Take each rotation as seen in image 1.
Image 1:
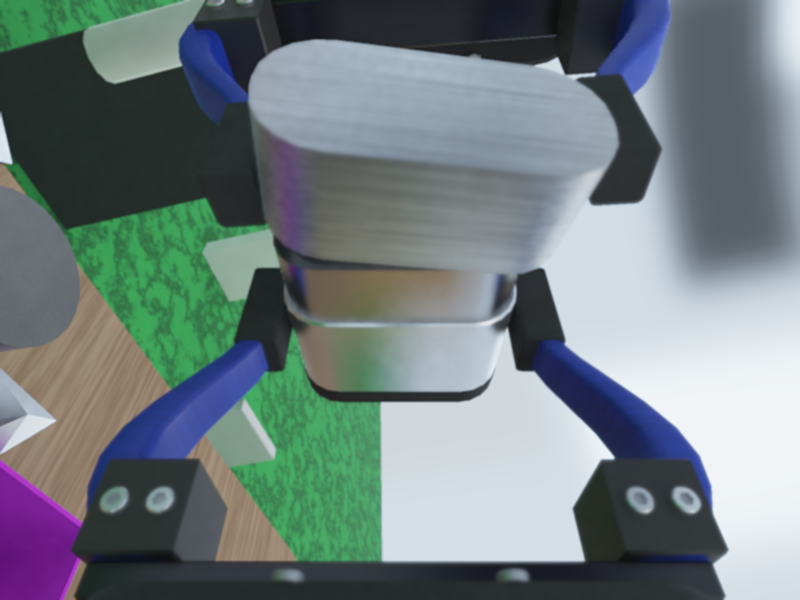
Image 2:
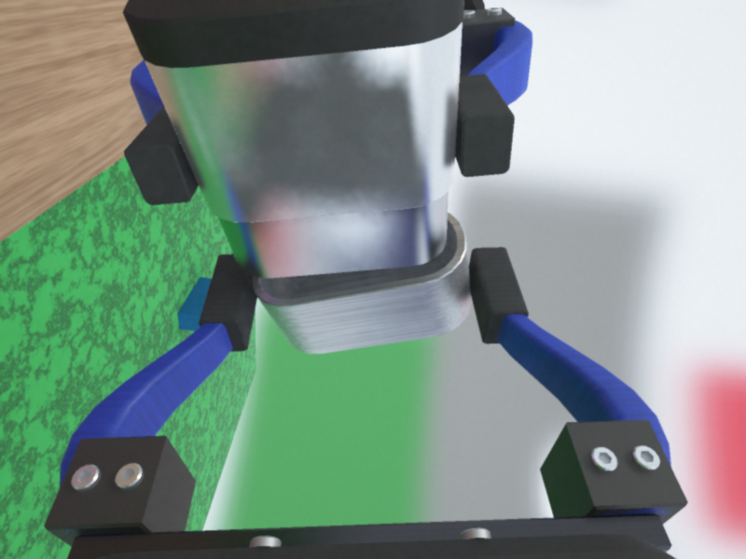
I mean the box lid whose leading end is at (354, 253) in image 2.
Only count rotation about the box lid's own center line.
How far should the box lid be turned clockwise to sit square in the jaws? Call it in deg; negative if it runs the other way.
-1

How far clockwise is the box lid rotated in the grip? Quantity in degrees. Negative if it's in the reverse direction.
+1
